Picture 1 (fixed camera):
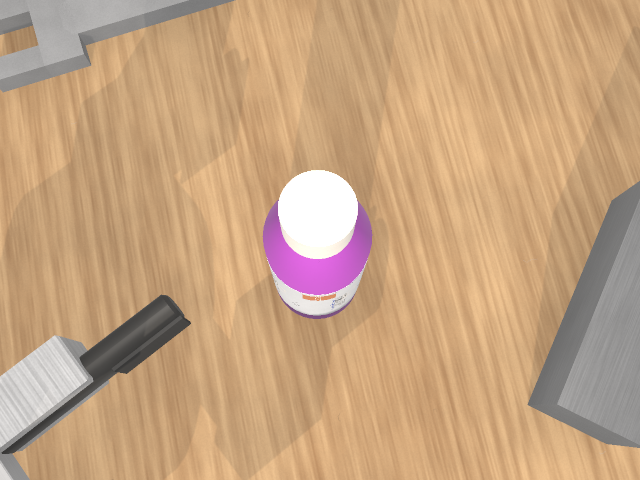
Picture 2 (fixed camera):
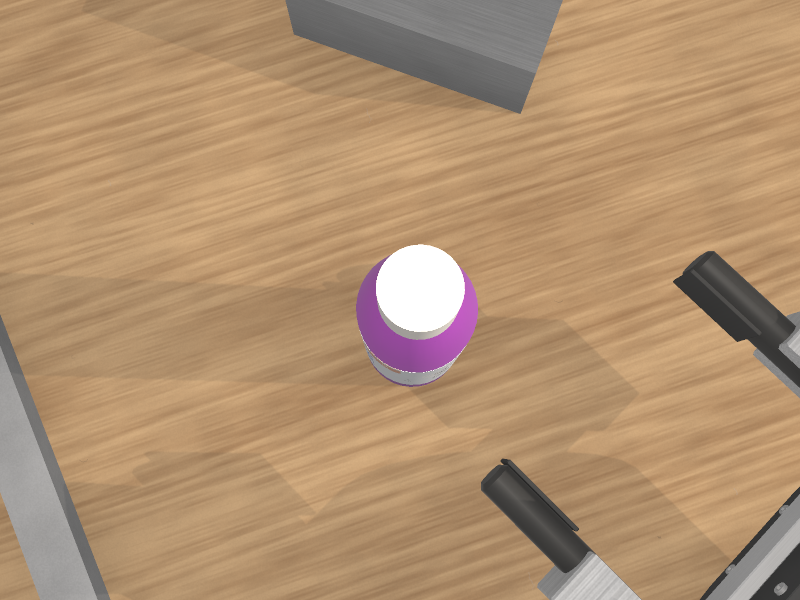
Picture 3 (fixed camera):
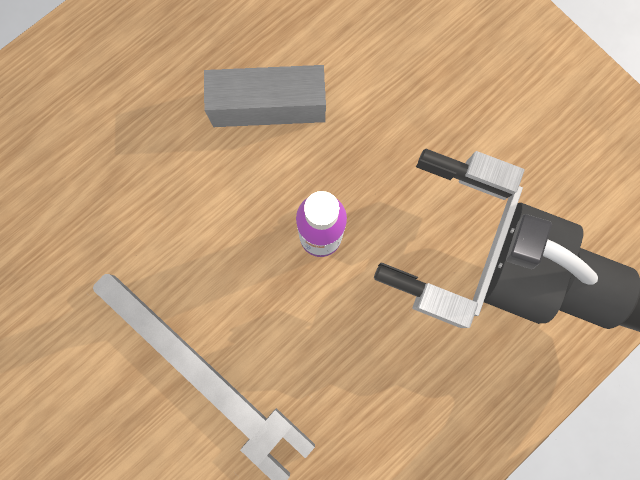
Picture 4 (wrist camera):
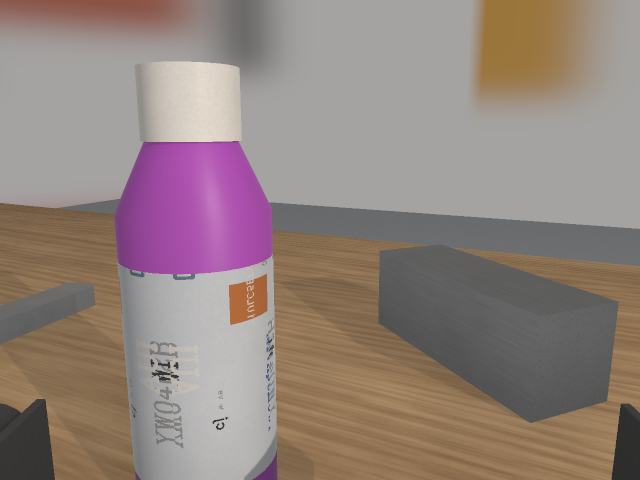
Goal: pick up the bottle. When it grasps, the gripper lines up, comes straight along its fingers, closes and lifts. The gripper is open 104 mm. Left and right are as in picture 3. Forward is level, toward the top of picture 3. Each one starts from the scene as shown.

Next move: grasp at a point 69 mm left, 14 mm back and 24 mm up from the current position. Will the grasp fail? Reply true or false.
false

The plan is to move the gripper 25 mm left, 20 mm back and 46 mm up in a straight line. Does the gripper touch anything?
No

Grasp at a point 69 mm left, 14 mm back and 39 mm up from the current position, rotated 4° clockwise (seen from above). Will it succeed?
Yes.

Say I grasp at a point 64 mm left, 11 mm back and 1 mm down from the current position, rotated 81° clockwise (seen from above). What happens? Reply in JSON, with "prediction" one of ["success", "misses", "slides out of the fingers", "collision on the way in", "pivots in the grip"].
{"prediction": "success"}

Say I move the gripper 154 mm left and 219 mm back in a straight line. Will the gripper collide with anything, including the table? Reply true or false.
false

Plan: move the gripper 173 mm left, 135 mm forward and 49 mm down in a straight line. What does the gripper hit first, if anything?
The bottle

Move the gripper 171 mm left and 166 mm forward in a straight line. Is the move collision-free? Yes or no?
No
